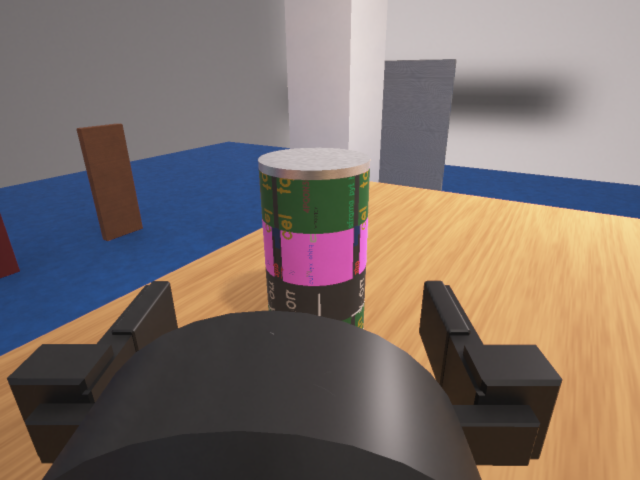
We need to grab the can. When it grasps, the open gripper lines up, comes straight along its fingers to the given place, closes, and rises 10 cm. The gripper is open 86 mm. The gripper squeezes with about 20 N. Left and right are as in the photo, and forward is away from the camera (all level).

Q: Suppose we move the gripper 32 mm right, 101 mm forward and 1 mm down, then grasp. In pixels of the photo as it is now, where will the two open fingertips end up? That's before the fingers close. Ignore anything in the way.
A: [286, 213] and [434, 212]

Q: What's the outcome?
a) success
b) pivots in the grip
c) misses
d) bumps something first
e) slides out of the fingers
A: d
